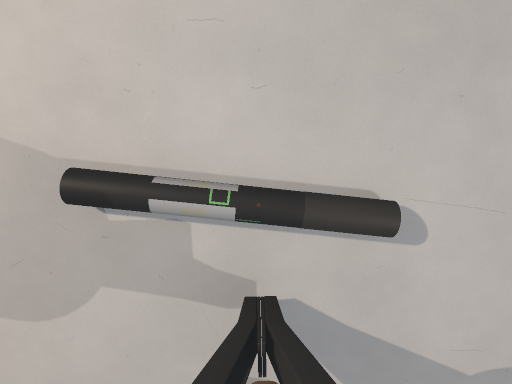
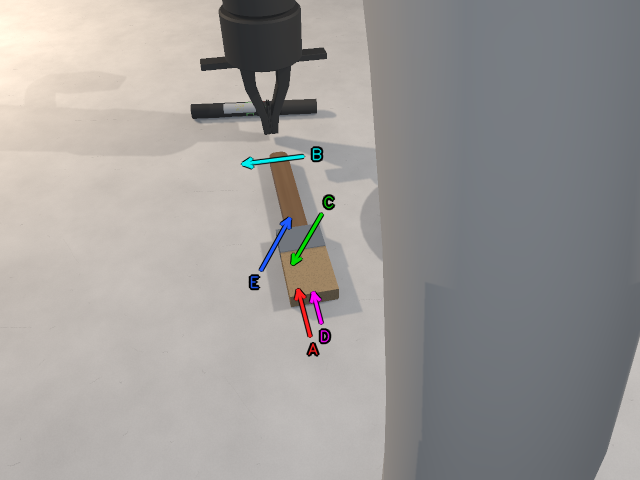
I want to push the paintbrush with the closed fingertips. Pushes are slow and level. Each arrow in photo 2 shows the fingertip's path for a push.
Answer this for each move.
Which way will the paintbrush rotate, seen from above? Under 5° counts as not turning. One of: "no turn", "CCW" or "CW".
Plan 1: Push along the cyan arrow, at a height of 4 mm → CCW
